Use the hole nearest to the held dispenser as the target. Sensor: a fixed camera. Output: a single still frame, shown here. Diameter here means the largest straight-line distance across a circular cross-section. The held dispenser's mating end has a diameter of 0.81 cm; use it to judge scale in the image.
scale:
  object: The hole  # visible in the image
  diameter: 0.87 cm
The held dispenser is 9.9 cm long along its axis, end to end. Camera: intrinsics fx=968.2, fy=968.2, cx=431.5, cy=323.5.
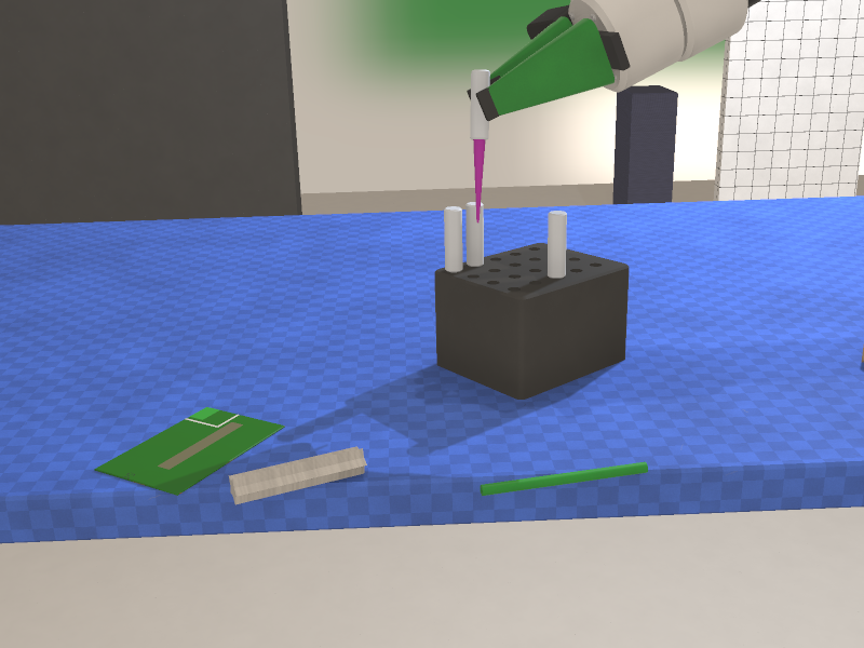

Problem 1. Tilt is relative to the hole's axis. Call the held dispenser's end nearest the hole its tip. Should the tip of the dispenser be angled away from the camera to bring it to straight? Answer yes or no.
yes
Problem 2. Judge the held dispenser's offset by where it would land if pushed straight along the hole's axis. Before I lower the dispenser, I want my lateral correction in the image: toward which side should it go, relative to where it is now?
The left.
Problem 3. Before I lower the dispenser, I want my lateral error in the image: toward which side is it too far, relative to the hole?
The right.
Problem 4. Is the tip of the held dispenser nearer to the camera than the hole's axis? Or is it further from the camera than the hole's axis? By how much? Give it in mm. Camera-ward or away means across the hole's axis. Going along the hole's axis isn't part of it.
Can't tell exactly from this view: somewhere between 5.0 mm nearer and 6.0 mm further. A closer look or another angle would help.
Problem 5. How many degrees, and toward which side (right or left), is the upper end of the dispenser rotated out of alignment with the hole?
2° to the right
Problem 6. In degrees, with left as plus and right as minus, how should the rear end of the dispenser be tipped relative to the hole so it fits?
+2°
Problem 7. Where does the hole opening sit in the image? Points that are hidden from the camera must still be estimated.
[473, 276]
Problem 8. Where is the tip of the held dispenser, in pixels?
[477, 222]
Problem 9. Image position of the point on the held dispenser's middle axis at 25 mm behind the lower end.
[478, 185]
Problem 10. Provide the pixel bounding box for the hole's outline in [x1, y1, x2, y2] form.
[466, 274, 479, 278]
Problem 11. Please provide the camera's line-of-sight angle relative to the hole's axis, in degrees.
73
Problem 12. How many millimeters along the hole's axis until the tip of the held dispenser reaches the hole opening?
38.1 mm
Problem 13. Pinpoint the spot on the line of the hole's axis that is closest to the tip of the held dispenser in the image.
[472, 222]
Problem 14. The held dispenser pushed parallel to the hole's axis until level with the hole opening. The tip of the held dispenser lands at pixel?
[478, 277]
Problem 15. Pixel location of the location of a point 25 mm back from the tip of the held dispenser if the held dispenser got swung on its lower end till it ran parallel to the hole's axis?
[477, 185]
